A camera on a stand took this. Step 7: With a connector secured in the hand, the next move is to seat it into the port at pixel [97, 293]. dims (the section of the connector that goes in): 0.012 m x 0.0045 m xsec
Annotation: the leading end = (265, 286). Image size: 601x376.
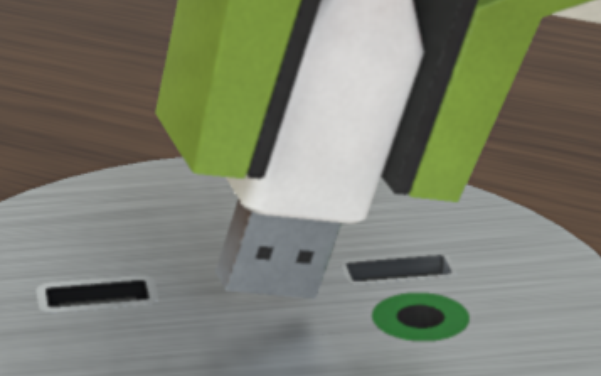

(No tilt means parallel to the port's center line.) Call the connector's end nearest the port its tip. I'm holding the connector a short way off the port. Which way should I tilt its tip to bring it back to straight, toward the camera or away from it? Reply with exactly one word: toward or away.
away

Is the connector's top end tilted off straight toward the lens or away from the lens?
Away from the lens, 2 degrees.

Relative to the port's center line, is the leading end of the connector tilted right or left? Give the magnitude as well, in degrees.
left, 17°

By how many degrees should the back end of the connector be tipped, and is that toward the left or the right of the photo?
17°, toward the left.

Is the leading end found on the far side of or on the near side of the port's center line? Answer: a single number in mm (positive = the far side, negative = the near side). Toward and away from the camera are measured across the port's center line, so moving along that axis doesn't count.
-6

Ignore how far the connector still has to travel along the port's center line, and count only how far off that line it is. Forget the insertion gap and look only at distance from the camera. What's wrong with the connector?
Too close to the camera.

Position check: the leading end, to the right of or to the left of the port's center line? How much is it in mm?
right, 21 mm

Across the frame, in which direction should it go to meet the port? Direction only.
left

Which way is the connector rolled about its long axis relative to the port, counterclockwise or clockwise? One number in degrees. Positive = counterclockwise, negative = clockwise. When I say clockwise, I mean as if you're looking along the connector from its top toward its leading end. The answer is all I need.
+10

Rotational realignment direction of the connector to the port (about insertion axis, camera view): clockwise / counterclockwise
clockwise

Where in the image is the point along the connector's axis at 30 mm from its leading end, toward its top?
(338, 62)

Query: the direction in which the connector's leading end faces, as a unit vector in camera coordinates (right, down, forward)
[-0.23, 0.86, 0.45]

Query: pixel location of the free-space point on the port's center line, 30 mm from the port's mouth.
(86, 73)

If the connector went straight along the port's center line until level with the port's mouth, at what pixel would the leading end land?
(265, 315)

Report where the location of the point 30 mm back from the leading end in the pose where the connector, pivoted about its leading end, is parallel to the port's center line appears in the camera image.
(263, 57)
